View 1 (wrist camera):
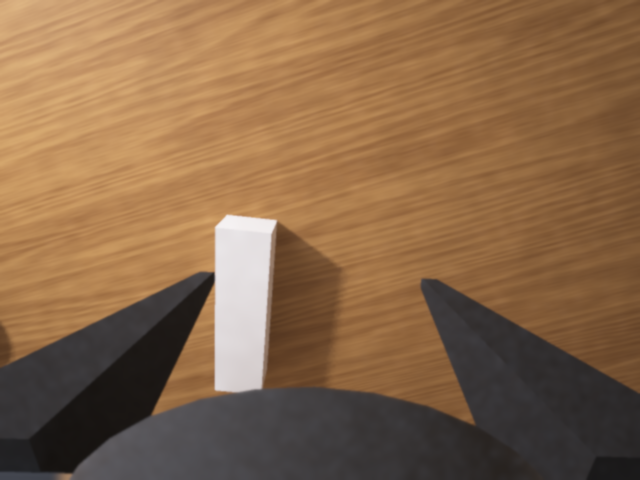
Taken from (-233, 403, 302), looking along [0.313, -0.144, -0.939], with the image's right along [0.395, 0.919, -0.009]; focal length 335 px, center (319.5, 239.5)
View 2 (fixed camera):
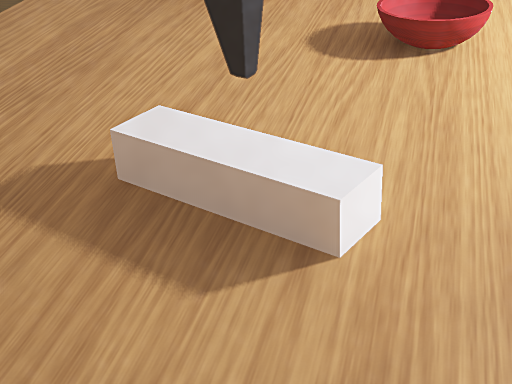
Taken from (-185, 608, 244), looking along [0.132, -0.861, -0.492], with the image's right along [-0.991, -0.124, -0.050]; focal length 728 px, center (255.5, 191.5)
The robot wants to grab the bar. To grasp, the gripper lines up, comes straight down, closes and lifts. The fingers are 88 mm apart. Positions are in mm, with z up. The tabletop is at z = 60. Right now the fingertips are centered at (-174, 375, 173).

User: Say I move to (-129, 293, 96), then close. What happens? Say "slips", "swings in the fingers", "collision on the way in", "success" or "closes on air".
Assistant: closes on air

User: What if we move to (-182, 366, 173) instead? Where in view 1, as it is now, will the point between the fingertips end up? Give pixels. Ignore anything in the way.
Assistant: (292, 272)

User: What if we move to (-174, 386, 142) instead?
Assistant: (338, 244)

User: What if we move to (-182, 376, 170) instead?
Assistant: (314, 260)

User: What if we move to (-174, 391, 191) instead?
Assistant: (358, 286)

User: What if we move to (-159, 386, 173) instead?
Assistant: (354, 298)

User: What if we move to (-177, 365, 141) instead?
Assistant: (299, 253)

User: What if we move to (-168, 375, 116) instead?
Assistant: (323, 244)

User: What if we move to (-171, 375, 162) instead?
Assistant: (321, 275)
